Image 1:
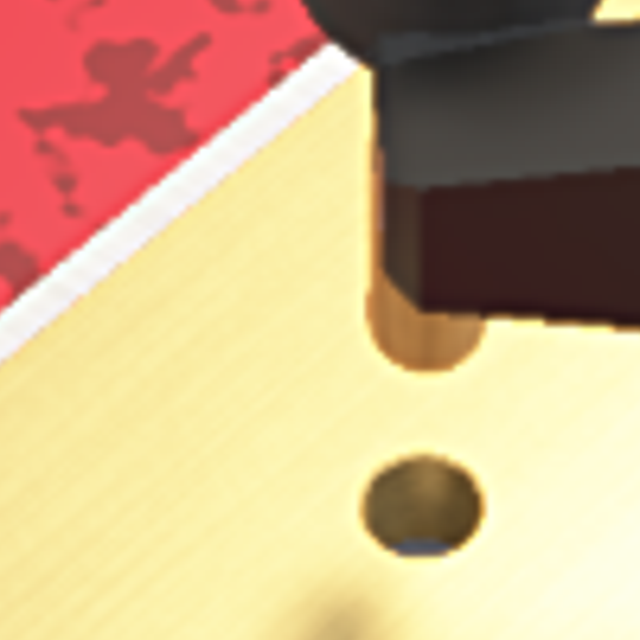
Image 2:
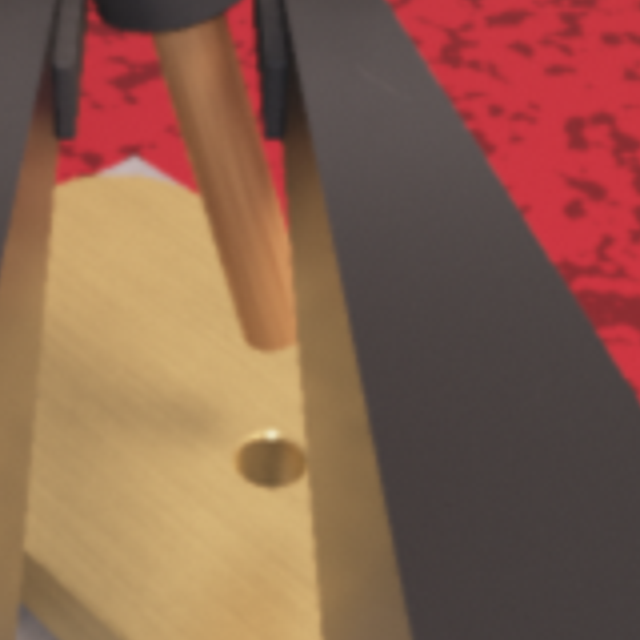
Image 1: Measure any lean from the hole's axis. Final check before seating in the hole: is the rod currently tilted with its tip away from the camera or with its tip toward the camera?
It is tilted with its tip 15° away from the camera.

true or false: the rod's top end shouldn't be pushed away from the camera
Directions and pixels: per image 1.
false

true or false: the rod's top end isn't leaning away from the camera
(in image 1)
true
